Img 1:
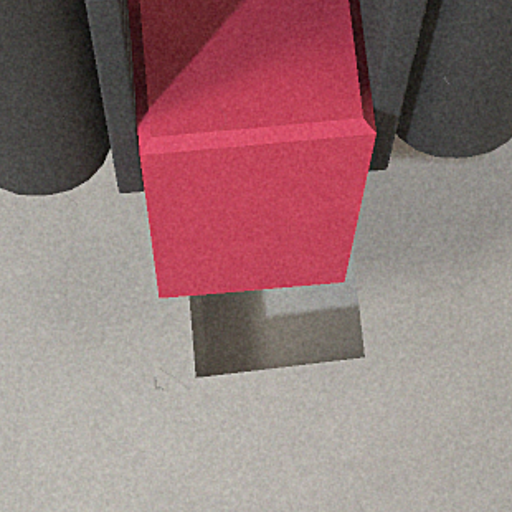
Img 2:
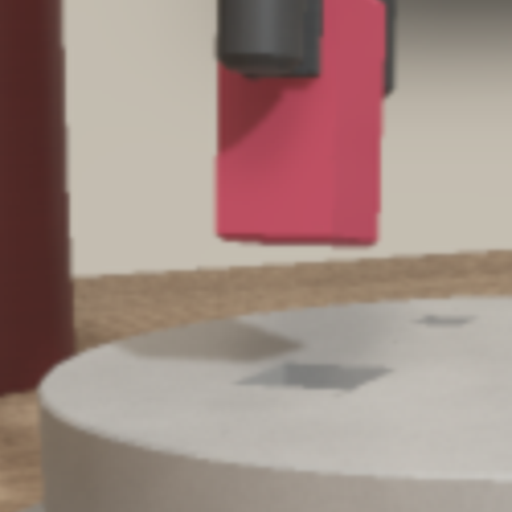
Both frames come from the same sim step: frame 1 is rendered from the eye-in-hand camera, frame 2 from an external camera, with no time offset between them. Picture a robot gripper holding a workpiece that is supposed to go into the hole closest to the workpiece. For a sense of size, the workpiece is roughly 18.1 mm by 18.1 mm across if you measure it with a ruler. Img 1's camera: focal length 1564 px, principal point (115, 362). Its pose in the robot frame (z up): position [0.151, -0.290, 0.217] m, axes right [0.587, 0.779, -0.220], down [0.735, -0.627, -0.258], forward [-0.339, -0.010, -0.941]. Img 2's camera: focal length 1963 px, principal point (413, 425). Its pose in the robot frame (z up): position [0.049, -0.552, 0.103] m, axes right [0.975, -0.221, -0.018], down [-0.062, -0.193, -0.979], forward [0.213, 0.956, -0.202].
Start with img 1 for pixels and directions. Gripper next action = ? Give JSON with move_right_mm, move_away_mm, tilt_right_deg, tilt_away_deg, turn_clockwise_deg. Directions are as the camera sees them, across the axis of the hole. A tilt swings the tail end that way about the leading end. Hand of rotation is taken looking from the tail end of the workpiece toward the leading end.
{"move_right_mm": -0.4, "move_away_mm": -2.2, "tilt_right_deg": -9, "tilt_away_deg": 2, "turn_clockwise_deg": 0}
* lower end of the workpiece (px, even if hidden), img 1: (242, 208)
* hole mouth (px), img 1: (271, 287)
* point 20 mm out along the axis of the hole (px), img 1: (246, 226)
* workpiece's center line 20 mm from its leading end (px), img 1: (244, 122)
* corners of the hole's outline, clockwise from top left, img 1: (183, 220), (346, 197), (364, 357), (195, 377)
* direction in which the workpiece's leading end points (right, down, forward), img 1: [0.07, 0.28, 0.96]
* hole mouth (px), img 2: (316, 376)
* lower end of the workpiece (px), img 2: (298, 244)
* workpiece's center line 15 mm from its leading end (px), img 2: (300, 140)
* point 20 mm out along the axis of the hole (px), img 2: (312, 239)
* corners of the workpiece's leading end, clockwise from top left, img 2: (223, 241), (328, 242), (370, 247), (270, 245)
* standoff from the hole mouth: 19.3 mm
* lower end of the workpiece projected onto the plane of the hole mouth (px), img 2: (302, 375)
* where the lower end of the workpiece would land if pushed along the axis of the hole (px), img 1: (267, 269)
